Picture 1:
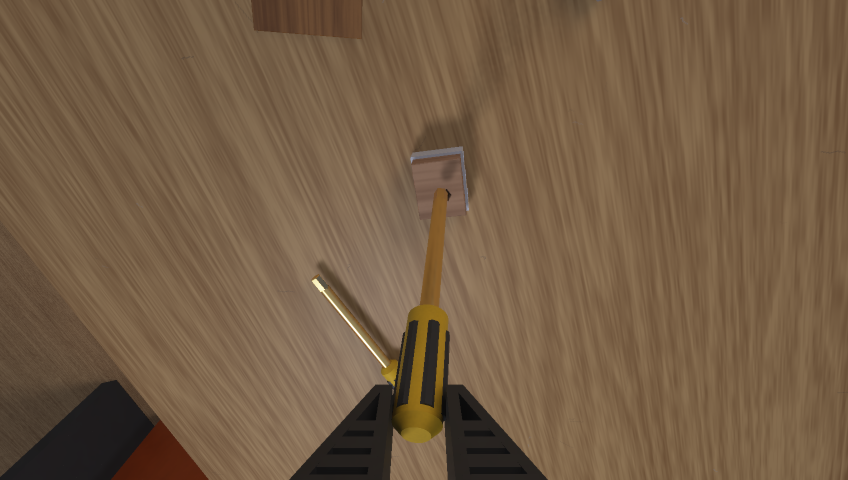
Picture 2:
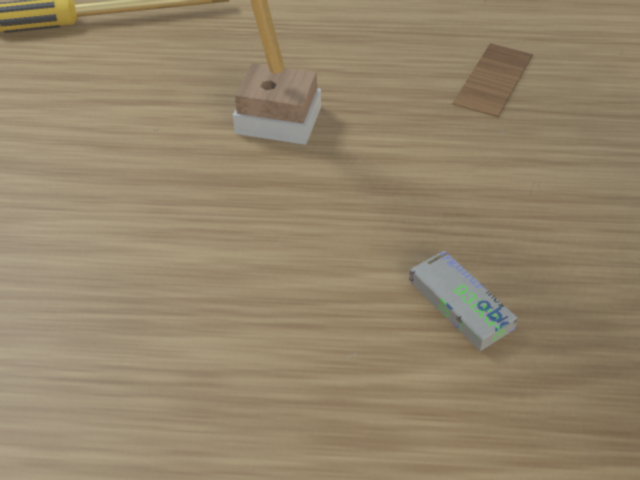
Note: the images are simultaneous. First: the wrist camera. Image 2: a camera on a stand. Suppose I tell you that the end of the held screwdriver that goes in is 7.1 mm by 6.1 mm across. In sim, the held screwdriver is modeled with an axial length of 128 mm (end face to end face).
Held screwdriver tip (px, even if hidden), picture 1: [441, 192]
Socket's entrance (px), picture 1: [444, 195]
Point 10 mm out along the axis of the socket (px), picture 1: [443, 201]
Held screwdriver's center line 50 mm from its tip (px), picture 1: [434, 253]
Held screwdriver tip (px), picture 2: [277, 70]
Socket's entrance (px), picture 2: [268, 85]
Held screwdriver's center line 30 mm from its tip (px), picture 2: [261, 10]
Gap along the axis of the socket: 8.5 mm
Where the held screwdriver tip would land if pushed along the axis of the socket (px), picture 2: [278, 85]
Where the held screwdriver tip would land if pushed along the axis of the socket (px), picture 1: [441, 187]
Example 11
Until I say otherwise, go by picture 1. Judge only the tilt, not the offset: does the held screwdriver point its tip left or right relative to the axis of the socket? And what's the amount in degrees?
Left, 2 degrees
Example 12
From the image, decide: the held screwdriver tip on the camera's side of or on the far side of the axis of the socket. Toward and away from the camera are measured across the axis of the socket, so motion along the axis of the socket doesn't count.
Camera's side
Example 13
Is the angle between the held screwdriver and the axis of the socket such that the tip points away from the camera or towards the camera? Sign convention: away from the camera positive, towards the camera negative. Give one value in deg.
-11
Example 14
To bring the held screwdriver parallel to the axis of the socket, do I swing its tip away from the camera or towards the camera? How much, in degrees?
Away, 11 degrees
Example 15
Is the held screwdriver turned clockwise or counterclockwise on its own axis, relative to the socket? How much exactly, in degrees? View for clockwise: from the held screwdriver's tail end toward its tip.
Clockwise, 9 degrees
